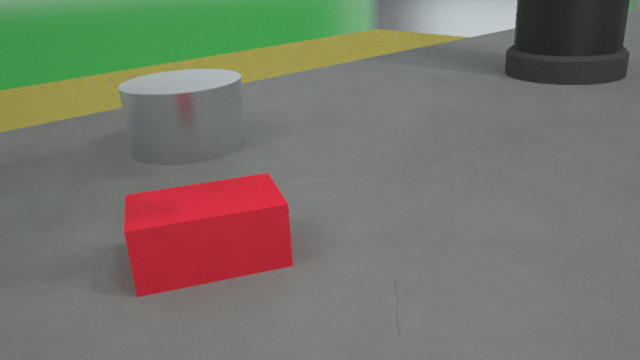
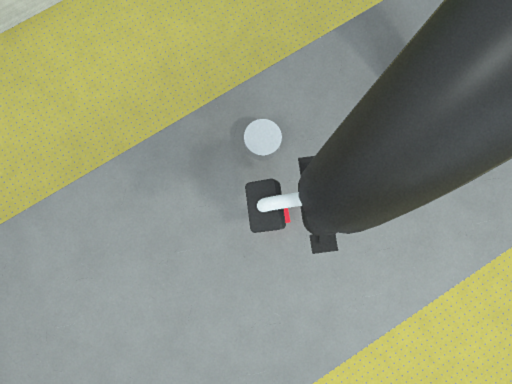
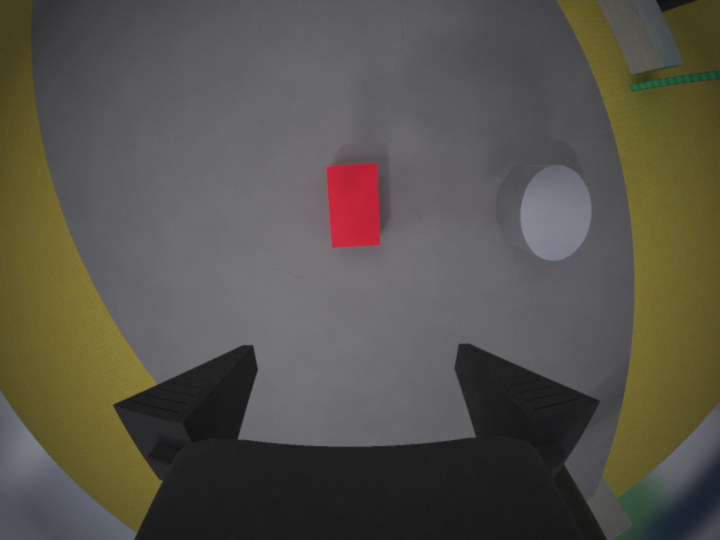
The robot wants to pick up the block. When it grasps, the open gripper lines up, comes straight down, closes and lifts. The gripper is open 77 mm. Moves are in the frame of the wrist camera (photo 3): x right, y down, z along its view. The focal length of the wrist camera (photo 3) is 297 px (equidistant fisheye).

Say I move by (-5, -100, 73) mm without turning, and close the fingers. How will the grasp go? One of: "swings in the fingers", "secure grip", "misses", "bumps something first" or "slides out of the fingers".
secure grip
